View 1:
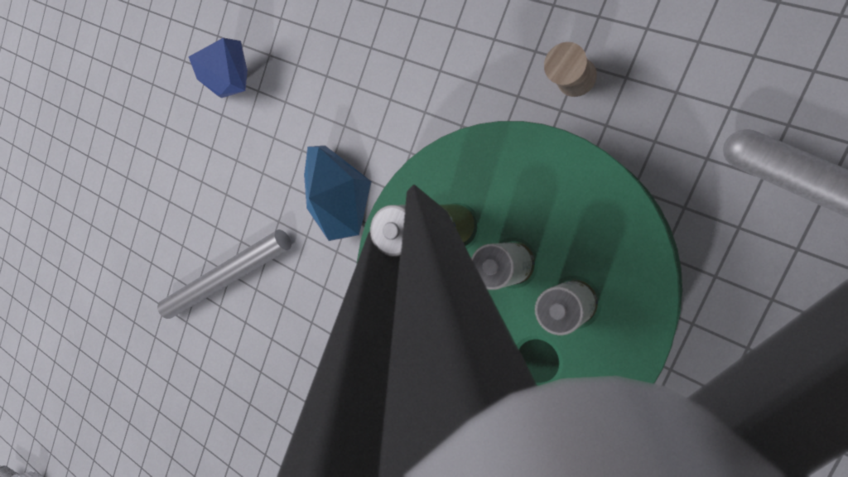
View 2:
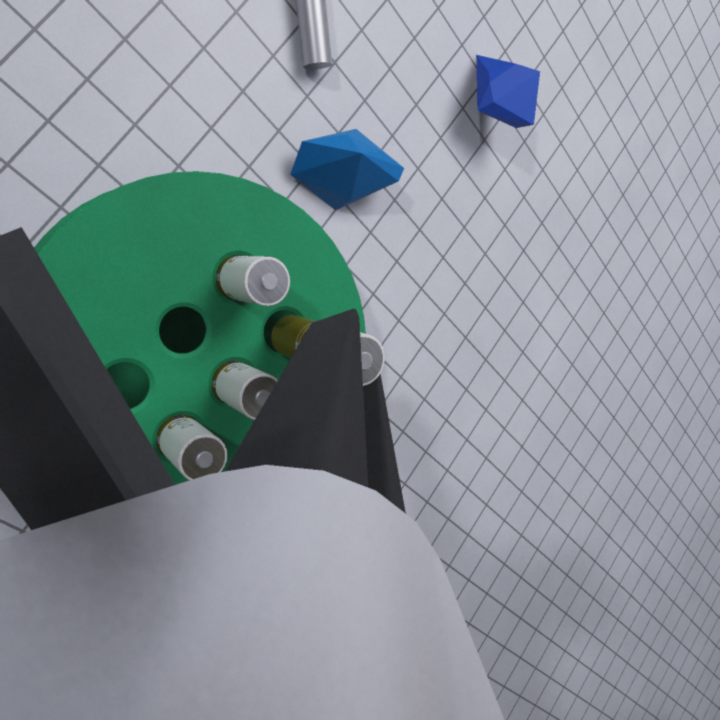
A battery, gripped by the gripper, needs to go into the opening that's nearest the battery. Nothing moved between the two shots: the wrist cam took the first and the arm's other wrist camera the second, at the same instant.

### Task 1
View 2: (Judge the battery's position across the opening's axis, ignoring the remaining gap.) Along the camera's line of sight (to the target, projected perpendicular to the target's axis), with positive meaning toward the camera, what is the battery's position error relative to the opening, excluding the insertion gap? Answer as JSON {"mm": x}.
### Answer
{"mm": -1.0}

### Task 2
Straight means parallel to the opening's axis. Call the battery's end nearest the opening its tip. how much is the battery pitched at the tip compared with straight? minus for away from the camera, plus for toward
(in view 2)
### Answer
-3°

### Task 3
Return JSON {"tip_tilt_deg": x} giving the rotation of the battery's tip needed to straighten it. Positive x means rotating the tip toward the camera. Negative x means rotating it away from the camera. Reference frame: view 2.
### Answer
{"tip_tilt_deg": 3}

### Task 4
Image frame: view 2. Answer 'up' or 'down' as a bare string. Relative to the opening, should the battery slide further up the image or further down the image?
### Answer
up
